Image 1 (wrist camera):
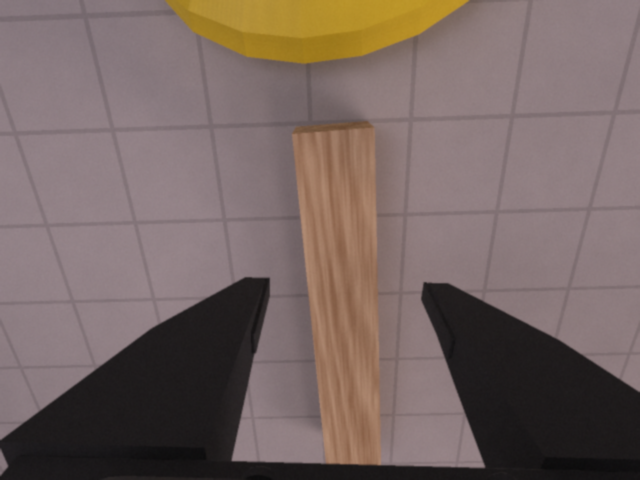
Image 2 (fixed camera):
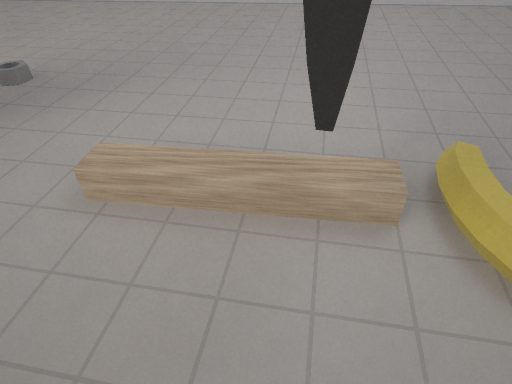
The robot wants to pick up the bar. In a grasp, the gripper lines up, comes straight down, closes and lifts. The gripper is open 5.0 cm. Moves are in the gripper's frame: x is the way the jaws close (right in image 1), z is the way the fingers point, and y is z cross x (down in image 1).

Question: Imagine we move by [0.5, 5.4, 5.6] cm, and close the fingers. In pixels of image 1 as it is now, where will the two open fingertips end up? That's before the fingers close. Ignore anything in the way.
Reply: [295, 322] and [391, 325]

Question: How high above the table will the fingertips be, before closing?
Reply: 1.1 cm

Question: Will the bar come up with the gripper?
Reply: Yes.
